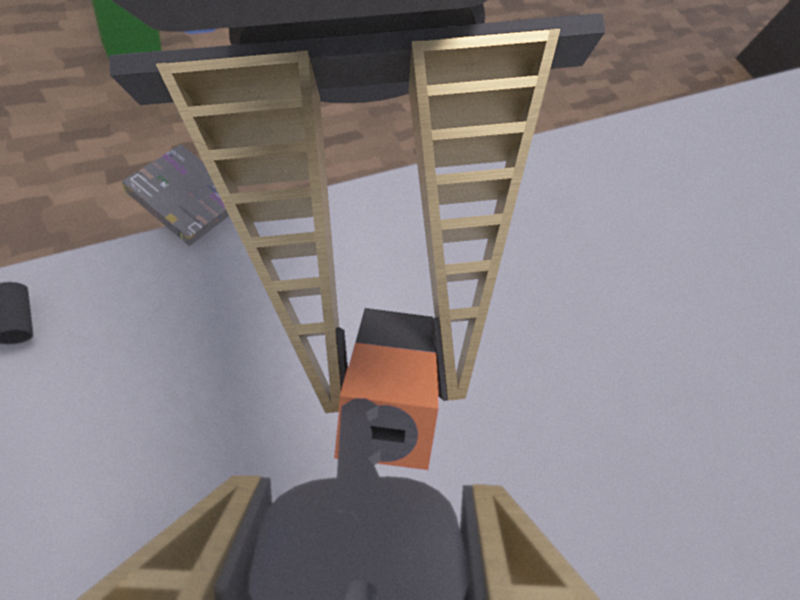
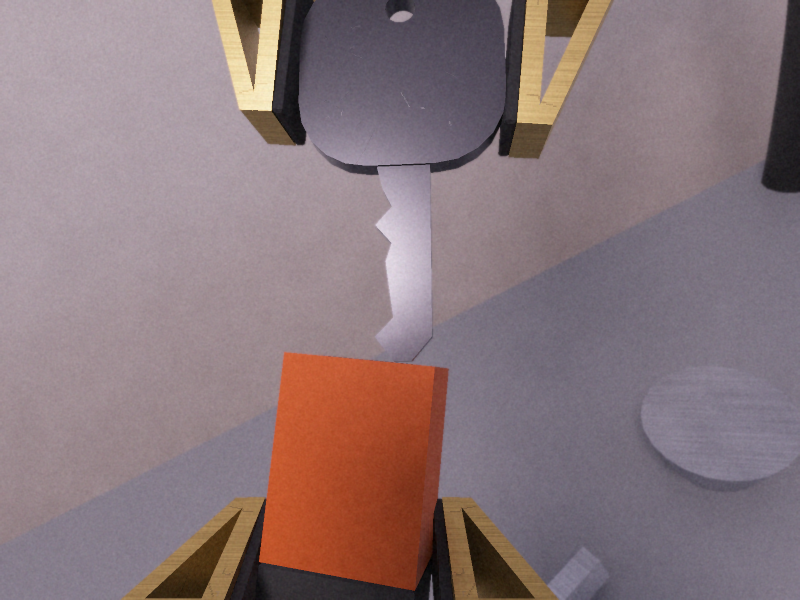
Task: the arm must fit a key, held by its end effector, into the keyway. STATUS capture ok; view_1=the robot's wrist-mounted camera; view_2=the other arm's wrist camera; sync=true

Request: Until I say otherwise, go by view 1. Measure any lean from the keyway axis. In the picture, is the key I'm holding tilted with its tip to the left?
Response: Yes

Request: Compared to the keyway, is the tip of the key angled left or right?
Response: Left.

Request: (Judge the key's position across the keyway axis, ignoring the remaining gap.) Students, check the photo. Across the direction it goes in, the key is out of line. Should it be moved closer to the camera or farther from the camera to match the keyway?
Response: Farther

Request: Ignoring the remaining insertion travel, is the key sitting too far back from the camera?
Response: No.

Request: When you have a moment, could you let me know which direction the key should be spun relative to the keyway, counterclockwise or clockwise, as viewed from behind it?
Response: Clockwise

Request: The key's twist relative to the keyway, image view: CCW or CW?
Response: CCW
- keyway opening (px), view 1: [385, 434]
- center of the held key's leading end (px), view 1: [360, 403]
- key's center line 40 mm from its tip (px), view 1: [360, 561]
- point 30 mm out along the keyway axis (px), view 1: [373, 544]
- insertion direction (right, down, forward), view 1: [0.04, -0.33, 0.94]
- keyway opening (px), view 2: [371, 360]
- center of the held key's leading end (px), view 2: [403, 361]
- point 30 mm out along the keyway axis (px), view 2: [393, 152]
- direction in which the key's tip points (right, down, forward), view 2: [0.00, 0.99, -0.14]
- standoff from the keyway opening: 0 mm
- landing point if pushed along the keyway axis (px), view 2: [402, 363]
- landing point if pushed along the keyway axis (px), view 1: [360, 402]
